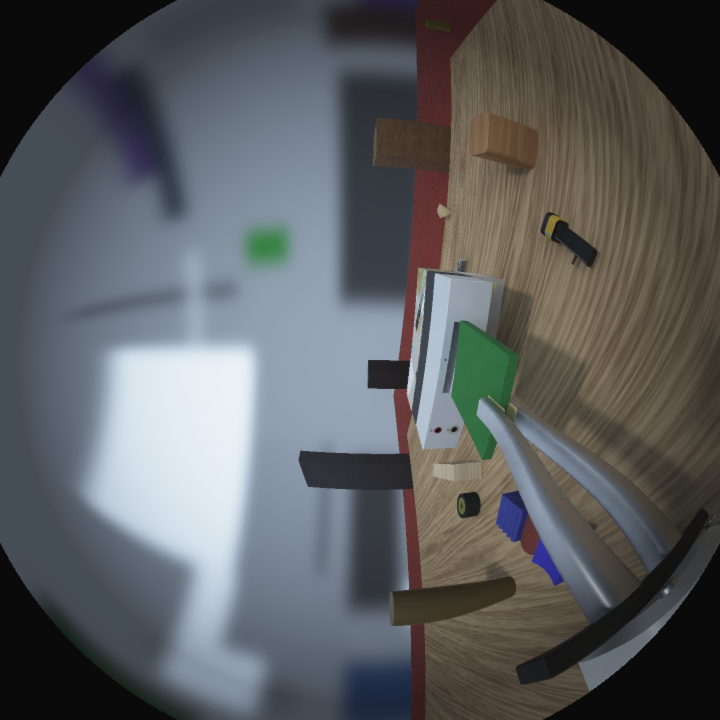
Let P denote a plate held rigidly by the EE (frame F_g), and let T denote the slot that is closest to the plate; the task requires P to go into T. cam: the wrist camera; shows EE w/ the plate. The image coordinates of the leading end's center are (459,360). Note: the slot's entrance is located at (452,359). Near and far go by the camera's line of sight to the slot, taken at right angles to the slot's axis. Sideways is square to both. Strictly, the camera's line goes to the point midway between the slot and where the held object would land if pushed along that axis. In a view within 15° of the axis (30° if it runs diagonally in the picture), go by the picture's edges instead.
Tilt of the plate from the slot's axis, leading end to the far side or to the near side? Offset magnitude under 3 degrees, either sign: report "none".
Far side
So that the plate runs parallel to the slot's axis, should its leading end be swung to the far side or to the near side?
Near side
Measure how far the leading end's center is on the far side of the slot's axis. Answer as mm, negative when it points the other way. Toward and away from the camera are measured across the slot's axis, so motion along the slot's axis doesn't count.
-1.5
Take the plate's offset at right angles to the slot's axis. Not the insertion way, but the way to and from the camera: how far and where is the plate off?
1.5 mm too close to the camera
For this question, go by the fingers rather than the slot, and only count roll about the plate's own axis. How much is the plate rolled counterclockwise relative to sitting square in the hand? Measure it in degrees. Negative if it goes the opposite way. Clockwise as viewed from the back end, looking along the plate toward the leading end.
0
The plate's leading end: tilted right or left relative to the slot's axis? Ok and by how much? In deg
0 degrees
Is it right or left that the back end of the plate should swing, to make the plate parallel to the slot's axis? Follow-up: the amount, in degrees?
0 degrees
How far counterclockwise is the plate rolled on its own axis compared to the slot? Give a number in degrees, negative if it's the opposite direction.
2
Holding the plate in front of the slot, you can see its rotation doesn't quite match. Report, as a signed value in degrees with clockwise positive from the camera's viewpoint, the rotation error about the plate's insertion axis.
-2 degrees
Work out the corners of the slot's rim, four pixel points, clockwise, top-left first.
(454,322), (462,322), (449,393), (442,393)
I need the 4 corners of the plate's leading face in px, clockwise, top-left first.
(459,320), (467,320), (458,395), (451,396)
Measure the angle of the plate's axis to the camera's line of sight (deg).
27 degrees
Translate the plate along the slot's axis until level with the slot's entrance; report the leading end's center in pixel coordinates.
(455,355)
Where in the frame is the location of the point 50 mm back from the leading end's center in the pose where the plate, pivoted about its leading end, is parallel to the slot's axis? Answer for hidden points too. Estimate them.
(484,392)
